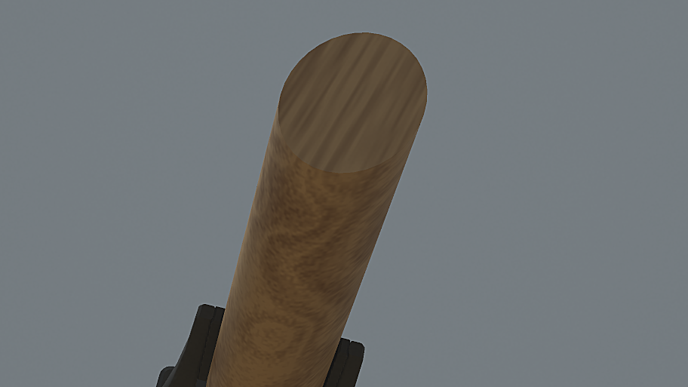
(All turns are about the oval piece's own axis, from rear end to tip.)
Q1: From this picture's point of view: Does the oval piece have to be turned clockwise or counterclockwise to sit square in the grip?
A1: counterclockwise
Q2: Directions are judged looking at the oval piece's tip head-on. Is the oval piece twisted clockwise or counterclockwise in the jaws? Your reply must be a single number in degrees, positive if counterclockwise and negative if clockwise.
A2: -13
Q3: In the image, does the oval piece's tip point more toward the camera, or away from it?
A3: toward
